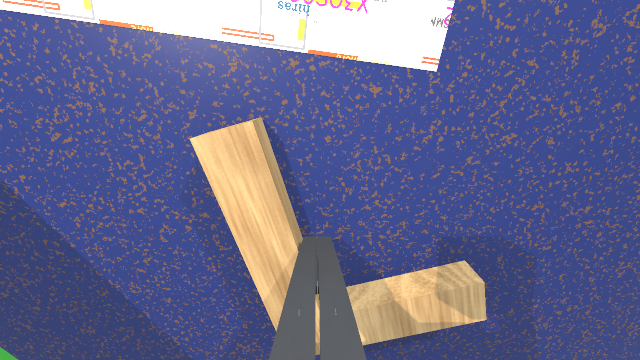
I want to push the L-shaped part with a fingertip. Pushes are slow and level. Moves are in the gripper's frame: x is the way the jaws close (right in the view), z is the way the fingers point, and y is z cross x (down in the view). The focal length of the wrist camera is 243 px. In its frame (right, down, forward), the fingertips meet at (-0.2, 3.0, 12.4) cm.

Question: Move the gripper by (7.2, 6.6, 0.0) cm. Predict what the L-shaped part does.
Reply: It slides, and turns clockwise by about 20° (seen from above).
